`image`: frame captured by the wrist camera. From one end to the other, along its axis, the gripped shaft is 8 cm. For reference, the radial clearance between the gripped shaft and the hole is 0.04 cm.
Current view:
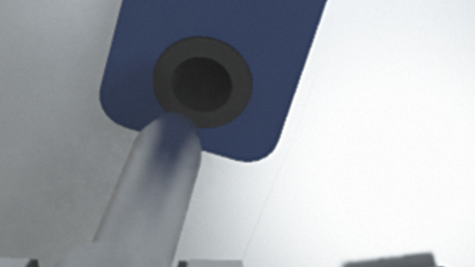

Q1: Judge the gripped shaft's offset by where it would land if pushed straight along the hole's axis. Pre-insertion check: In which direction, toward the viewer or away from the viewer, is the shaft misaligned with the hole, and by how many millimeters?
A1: Toward the viewer, 4 mm

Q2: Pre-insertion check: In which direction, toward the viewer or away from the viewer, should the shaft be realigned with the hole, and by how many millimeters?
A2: Away from the viewer, 4 mm

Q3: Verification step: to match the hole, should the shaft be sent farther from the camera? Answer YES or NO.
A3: YES

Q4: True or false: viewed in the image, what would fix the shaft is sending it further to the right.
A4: True
